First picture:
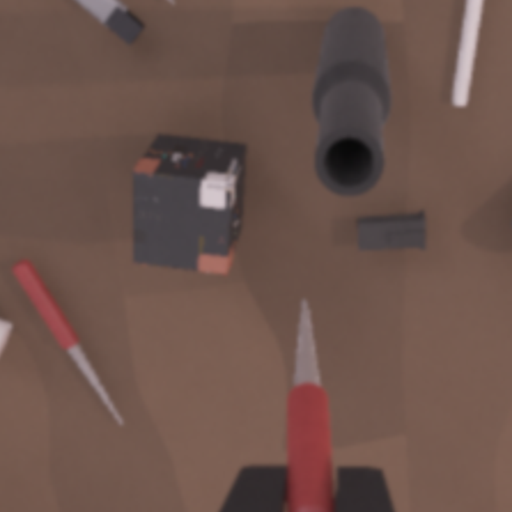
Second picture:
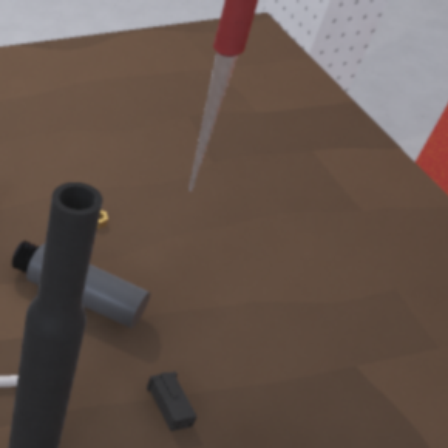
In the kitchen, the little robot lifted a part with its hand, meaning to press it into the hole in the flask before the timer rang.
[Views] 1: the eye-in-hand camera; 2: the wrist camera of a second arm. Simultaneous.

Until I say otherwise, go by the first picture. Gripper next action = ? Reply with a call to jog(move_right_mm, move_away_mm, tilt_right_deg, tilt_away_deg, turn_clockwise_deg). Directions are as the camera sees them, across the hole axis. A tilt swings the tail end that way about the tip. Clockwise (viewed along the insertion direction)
jog(7.1, -31.0, -4, 0, 0)
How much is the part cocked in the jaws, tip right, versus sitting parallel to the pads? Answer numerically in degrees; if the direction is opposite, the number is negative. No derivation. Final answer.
-4
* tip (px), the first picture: x=304, y=302
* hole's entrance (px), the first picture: x=349, y=162
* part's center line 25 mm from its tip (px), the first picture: x=306, y=354
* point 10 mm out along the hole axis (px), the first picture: x=348, y=176
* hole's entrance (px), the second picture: x=77, y=198
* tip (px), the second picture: x=190, y=190
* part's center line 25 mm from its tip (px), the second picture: x=211, y=112
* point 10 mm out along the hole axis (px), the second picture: x=82, y=170
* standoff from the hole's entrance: 6.7 mm
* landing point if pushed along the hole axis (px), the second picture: x=184, y=208
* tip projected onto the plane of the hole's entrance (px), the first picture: x=306, y=289
